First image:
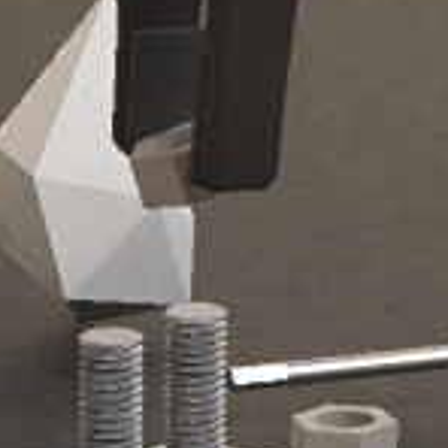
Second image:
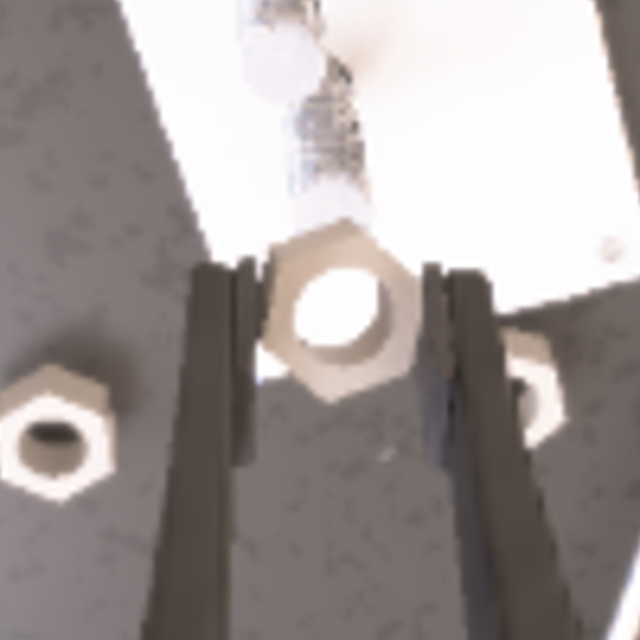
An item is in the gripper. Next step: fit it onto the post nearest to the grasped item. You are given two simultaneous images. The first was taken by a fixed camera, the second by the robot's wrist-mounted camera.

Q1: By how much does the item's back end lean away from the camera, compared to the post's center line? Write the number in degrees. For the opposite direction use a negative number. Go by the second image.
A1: -14.6
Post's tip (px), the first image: (195, 310)
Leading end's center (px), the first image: (198, 188)
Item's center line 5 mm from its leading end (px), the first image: (189, 159)
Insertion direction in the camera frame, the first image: [-0.04, 0.98, 0.22]
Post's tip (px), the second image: (332, 216)
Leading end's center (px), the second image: (330, 298)
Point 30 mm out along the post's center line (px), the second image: (348, 348)
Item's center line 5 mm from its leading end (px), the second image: (338, 309)
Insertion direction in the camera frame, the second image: [-0.02, -0.50, 0.86]
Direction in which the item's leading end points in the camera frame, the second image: [-0.15, -0.25, 0.96]
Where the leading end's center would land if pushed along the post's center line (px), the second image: (320, 213)
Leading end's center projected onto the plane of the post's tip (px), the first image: (197, 312)
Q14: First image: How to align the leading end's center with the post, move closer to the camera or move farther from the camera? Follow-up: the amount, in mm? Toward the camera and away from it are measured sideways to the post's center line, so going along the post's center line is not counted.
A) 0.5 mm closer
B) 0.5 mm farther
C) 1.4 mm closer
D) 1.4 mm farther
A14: D
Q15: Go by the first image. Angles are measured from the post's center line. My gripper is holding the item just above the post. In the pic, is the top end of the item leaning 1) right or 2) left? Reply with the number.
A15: 2
